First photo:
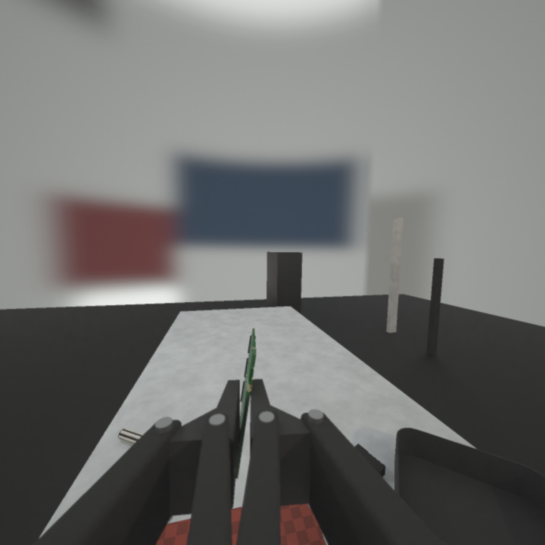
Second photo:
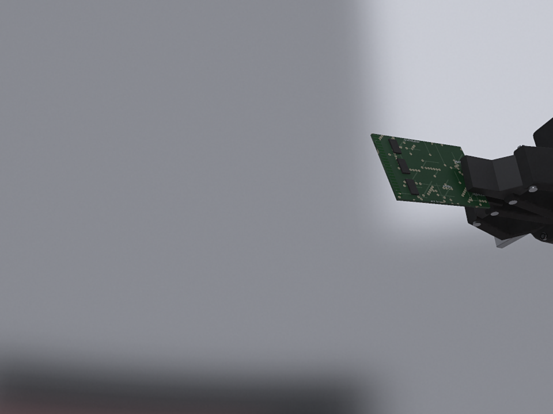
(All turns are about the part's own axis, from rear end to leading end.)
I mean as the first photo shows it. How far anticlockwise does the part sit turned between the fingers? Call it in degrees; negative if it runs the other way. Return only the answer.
-9
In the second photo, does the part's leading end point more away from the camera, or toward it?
Toward
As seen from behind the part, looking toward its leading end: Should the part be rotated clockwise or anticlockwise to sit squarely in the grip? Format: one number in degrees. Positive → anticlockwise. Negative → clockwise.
9
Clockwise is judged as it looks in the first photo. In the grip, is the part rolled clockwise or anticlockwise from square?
Clockwise
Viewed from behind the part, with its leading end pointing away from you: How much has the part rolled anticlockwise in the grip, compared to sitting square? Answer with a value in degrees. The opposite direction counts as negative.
-9
